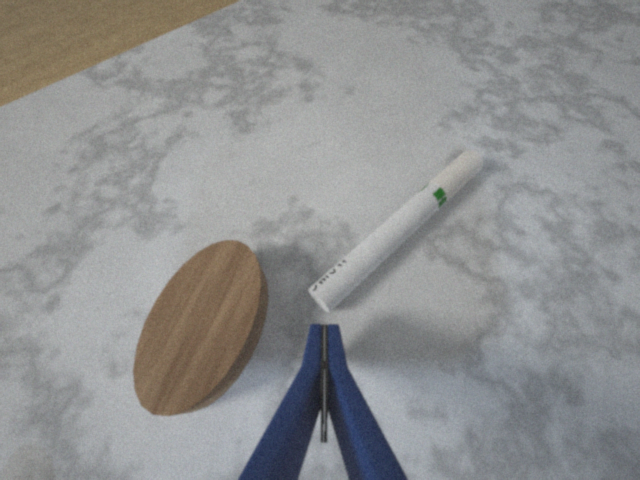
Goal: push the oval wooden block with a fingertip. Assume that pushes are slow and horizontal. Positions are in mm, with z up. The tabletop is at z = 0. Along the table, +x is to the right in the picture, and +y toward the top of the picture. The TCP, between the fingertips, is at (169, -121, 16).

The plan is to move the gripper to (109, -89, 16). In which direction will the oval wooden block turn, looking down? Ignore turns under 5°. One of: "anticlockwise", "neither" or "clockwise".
anticlockwise
